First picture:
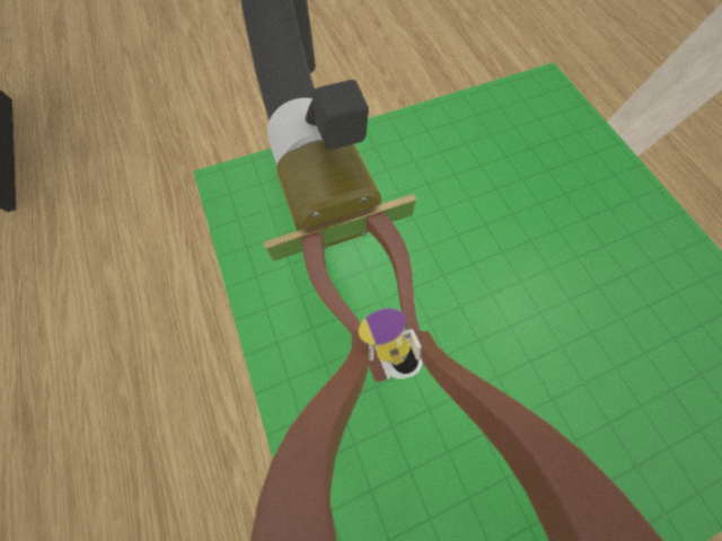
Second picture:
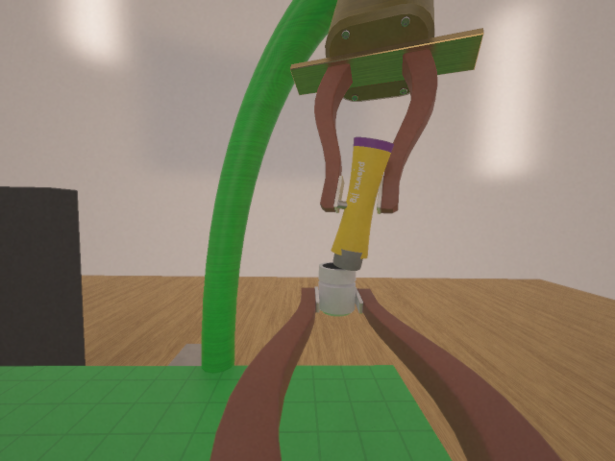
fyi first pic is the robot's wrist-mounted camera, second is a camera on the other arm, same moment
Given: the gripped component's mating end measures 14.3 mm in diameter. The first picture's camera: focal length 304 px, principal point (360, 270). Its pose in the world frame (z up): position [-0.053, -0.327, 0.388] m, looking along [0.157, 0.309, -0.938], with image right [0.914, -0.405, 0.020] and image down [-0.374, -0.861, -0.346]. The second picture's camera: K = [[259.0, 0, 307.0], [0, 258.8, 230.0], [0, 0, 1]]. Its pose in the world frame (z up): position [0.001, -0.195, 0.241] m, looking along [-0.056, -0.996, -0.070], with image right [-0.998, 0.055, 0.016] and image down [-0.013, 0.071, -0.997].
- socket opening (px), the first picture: (404, 359)
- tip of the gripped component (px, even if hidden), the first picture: (394, 351)
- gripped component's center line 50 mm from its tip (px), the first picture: (385, 331)
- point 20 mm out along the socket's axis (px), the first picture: (410, 355)
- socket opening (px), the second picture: (337, 265)
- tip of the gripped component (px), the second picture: (346, 265)
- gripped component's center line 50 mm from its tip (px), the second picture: (368, 164)
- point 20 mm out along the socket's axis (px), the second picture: (338, 227)
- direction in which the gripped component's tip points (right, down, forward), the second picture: [-0.18, 0.97, 0.19]
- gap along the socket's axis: 1.5 mm
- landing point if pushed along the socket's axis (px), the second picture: (346, 268)
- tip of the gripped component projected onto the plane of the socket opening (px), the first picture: (394, 351)
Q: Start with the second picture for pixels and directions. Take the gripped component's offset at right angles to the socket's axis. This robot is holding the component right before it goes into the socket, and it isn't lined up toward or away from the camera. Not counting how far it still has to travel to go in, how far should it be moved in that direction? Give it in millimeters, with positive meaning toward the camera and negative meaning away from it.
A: -5.3 mm
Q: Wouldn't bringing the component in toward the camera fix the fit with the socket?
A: No
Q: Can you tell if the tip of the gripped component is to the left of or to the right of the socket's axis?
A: right
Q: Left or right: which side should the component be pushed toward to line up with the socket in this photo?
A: left
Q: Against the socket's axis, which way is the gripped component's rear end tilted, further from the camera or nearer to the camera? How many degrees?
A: nearer, 5°
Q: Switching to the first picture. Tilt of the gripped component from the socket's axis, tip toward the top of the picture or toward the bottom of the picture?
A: down
